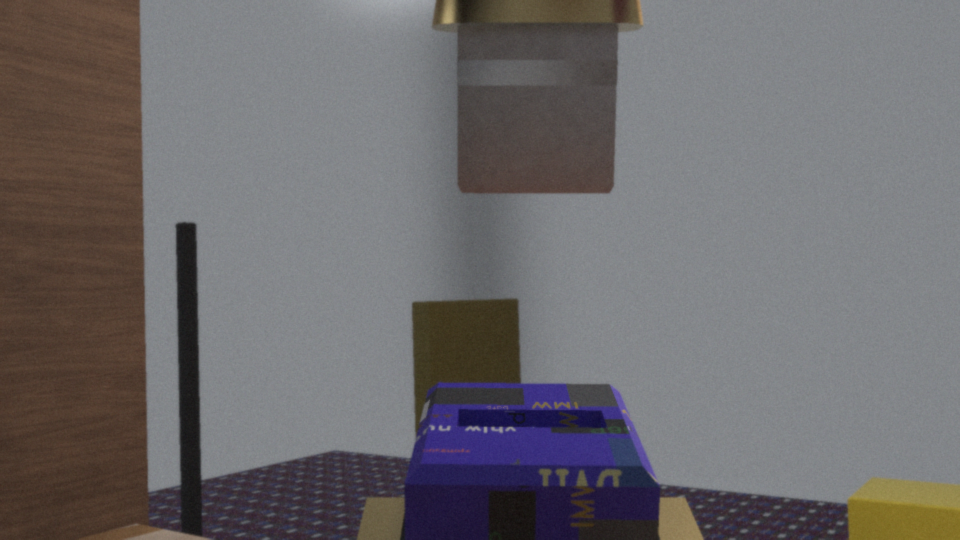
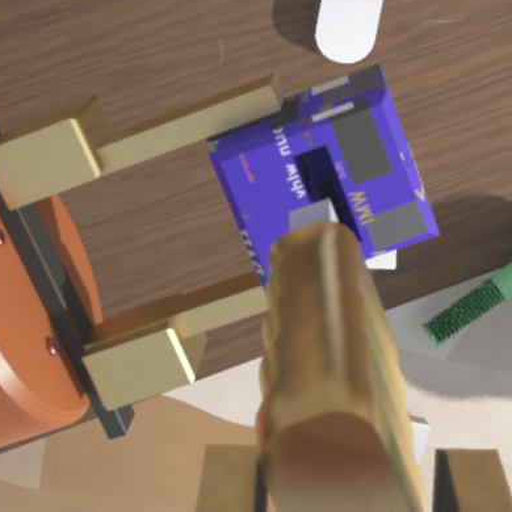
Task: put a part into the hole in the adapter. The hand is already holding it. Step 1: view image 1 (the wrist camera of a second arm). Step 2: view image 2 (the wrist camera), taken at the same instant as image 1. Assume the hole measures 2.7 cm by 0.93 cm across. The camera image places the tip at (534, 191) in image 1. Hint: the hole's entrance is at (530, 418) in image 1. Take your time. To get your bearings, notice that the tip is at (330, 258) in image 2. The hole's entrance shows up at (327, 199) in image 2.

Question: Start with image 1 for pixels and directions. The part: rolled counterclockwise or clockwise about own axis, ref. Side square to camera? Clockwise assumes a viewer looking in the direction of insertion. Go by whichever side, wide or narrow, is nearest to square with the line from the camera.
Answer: counterclockwise
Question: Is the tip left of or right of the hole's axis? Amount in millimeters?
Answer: 0.1 mm right
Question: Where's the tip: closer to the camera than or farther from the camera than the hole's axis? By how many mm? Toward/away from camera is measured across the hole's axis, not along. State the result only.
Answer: 0.1 mm farther
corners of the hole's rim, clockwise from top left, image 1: (458, 409), (601, 410), (607, 427), (456, 426)
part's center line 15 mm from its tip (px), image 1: (535, 104)
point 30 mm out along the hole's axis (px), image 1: (532, 257)
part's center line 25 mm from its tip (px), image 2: (333, 303)
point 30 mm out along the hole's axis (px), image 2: (329, 239)
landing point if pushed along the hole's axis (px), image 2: (327, 199)
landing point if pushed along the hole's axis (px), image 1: (531, 418)
